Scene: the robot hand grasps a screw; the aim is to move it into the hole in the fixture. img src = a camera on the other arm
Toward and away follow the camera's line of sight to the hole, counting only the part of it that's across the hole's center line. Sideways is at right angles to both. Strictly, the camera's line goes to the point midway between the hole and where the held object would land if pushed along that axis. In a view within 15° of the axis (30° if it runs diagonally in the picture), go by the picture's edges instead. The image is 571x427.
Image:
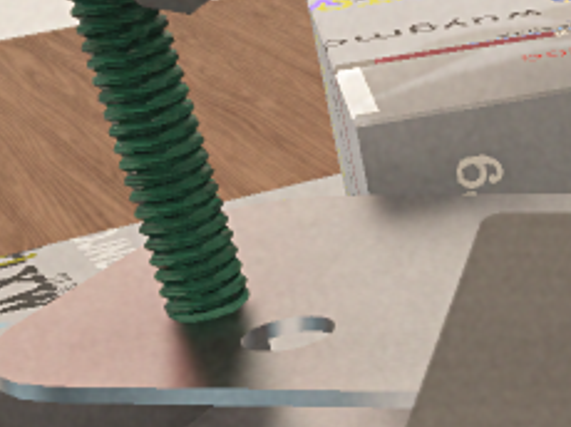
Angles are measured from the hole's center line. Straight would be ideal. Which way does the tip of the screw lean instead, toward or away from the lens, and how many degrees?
Away from the lens, 2°

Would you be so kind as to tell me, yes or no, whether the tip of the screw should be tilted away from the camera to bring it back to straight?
No

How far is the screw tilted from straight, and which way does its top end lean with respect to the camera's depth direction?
2 degrees, top end toward the camera

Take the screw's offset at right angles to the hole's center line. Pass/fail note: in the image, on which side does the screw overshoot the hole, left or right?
Left

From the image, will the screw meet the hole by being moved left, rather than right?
No

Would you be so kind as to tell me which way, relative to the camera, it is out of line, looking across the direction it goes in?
Away from the camera

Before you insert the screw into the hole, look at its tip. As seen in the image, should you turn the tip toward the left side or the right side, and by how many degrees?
The left side, 4 degrees

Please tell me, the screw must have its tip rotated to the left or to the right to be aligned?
To the left.

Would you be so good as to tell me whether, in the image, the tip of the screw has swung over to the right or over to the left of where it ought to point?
It has swung 4° over to the right.
